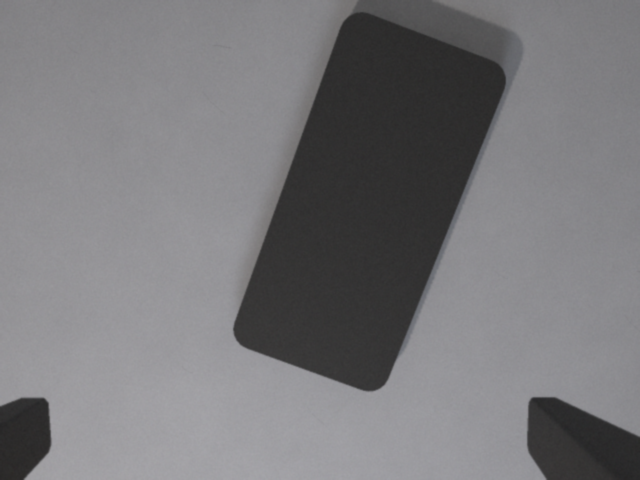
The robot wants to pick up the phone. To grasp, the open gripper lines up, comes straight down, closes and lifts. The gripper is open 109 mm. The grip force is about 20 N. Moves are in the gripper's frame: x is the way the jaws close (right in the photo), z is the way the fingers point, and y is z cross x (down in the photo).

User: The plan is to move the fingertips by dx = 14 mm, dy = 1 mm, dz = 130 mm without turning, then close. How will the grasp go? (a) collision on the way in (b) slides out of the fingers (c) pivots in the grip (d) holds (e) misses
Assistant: d

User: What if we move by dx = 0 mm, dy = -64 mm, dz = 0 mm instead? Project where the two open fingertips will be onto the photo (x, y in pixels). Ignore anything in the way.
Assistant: (30, 139) and (538, 134)

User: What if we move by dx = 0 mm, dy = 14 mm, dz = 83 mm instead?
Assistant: (163, 360) and (446, 359)

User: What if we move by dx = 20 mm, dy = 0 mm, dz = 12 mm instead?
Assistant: (155, 400) and (591, 400)
